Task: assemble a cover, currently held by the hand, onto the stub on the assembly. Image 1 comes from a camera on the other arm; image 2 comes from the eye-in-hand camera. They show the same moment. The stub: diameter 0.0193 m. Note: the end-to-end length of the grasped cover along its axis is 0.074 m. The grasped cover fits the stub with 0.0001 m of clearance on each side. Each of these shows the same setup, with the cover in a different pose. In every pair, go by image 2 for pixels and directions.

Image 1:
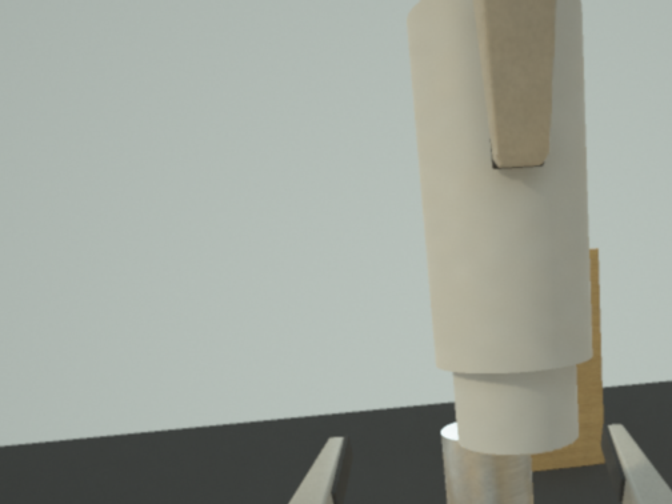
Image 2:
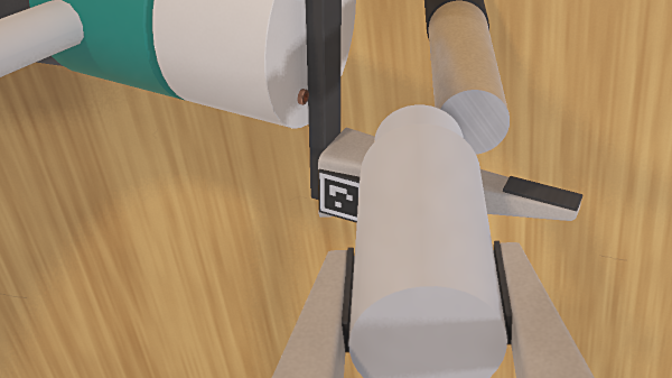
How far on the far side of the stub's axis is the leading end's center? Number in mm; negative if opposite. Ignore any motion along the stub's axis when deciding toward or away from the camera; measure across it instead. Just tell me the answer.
3.9
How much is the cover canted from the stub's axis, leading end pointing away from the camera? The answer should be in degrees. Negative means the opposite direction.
0
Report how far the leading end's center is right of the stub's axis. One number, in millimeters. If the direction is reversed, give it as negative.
-14.6
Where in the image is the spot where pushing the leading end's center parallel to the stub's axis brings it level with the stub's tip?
[418, 141]
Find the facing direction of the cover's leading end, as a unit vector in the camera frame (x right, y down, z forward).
[-0.04, -0.57, 0.82]

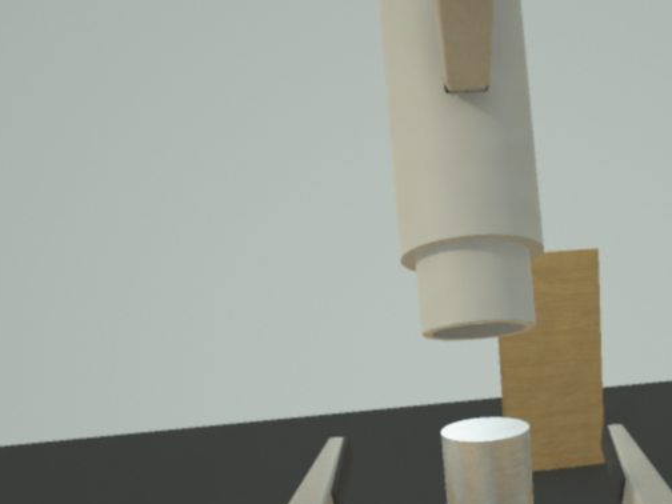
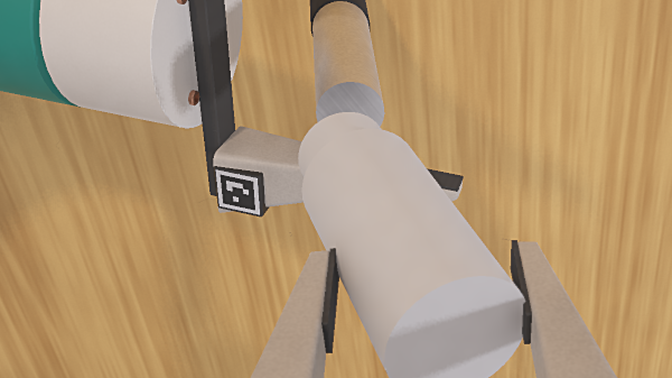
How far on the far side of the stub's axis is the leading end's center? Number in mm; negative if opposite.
-0.2
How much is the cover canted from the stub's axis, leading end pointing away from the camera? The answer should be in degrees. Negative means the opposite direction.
-1
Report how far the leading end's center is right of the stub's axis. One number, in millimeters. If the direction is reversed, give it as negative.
-3.2
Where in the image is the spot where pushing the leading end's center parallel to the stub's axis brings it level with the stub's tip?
[338, 113]
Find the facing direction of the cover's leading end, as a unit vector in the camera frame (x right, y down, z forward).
[-0.38, -0.53, 0.76]

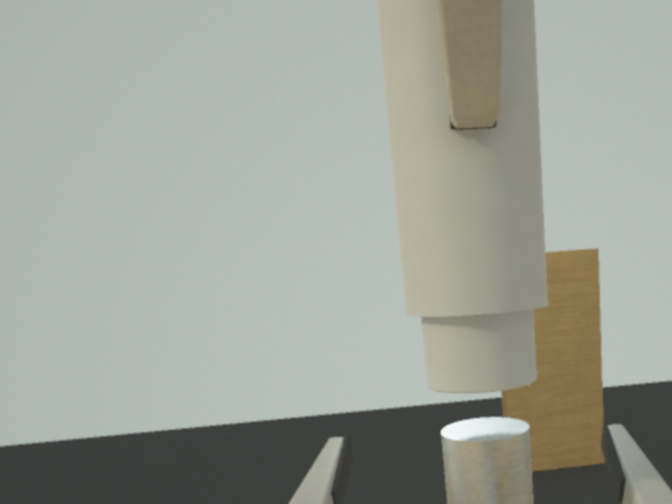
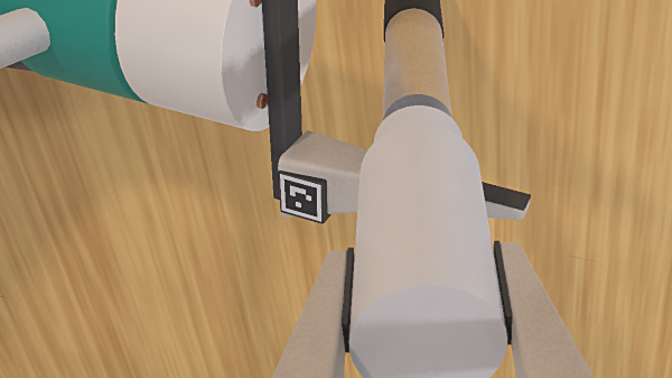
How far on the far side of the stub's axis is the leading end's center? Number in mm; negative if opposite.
0.0
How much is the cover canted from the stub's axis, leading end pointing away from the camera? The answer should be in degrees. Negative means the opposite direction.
0
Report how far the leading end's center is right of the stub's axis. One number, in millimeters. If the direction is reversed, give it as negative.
0.0
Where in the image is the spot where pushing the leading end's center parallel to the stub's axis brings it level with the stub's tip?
[417, 125]
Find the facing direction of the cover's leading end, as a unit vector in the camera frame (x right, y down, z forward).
[-0.04, -0.57, 0.82]

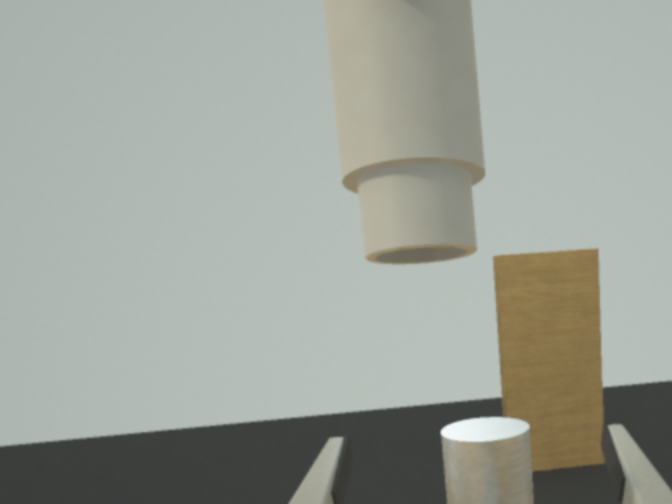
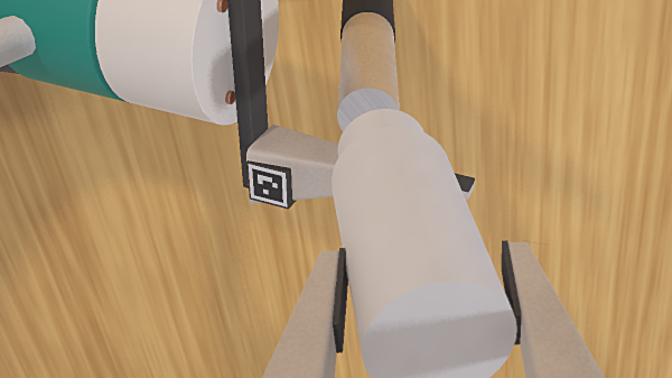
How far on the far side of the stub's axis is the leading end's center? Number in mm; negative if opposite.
-10.6
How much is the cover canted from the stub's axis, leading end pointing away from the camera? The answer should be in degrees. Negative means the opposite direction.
1
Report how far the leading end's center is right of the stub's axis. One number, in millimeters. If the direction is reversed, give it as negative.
3.7
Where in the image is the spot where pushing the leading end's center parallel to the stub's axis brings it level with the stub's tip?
[380, 85]
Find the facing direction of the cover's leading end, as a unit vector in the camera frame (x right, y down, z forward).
[-0.20, -0.55, 0.81]

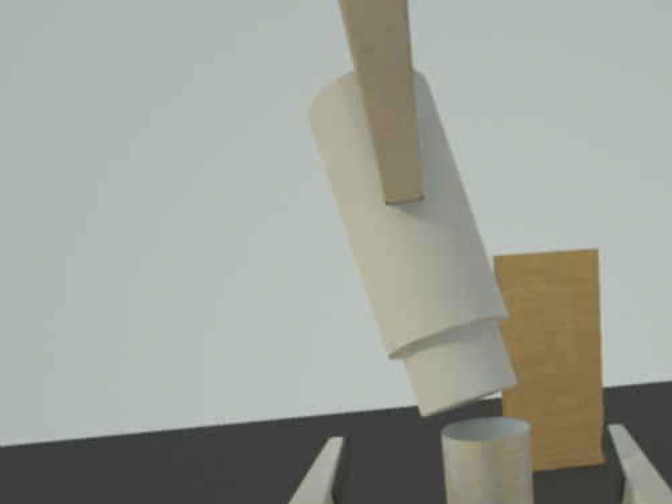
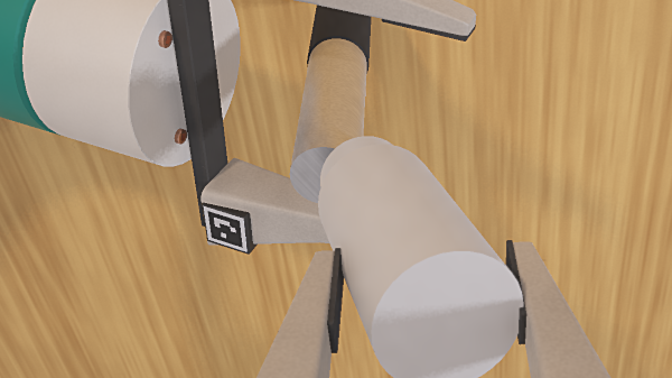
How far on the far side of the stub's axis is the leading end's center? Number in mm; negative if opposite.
-3.7
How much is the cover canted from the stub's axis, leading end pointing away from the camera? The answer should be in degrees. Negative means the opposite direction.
16
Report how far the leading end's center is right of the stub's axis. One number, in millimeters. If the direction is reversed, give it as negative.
10.3
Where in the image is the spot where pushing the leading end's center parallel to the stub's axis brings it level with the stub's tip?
[364, 168]
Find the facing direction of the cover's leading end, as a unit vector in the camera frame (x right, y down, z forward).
[-0.29, -0.39, 0.87]

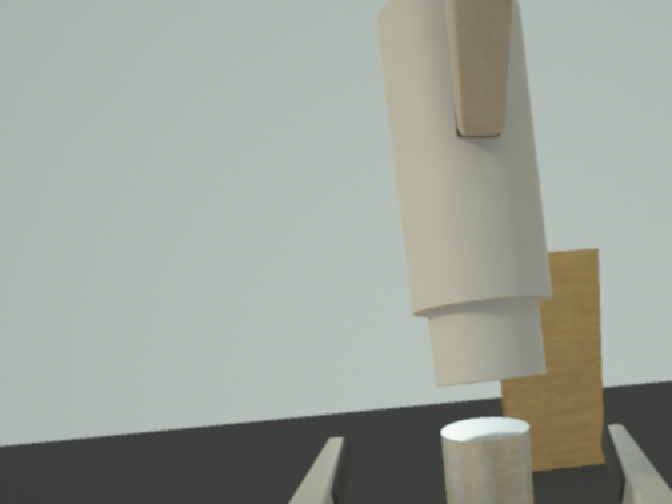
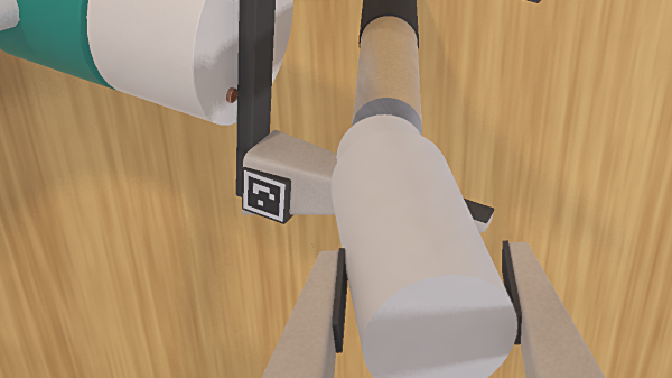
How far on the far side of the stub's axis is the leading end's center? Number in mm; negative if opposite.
1.9
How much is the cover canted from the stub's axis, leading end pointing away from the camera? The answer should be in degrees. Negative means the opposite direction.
2
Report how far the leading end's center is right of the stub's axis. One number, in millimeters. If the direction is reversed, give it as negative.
-1.4
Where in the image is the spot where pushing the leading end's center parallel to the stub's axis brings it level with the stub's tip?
[381, 135]
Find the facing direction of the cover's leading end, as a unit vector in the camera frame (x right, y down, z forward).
[-0.20, -0.52, 0.83]
